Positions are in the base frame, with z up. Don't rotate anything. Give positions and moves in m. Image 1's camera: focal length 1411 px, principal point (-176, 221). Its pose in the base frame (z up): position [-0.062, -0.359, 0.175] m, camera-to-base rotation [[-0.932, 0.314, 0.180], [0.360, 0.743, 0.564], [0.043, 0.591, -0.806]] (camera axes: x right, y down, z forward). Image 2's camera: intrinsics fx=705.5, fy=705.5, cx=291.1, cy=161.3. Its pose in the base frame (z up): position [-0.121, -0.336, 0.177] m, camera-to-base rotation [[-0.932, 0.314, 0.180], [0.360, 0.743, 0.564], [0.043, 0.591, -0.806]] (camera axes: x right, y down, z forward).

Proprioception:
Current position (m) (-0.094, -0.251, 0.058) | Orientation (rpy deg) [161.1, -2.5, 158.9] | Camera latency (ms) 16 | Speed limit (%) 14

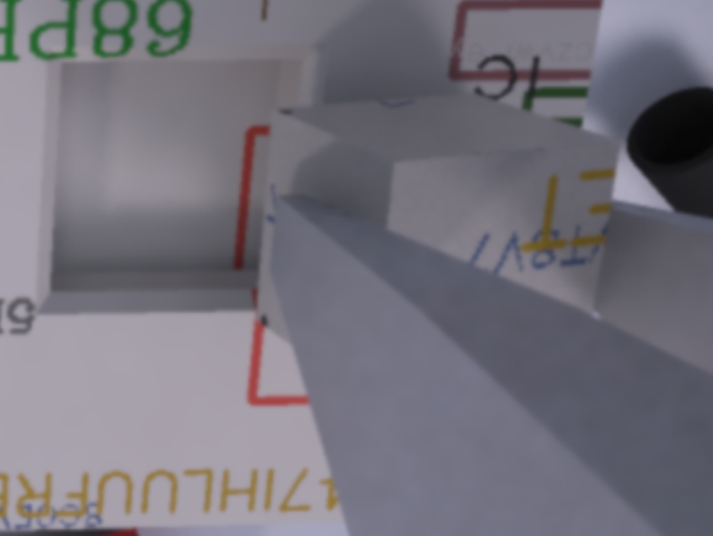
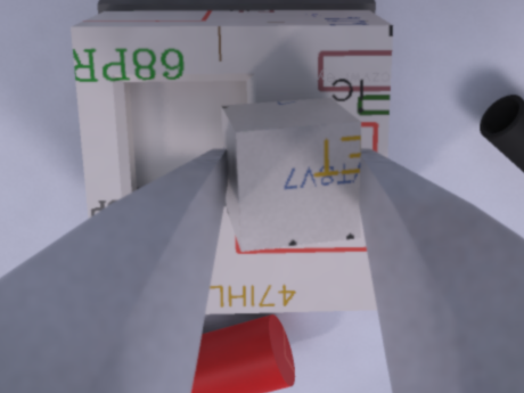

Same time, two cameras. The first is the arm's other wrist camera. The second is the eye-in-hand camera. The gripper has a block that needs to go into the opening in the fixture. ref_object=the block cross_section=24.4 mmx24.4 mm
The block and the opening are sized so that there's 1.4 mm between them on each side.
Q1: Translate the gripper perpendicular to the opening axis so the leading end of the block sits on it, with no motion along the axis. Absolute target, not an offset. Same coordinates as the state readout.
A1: (-0.076, -0.261, 0.057)
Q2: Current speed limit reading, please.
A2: 14%
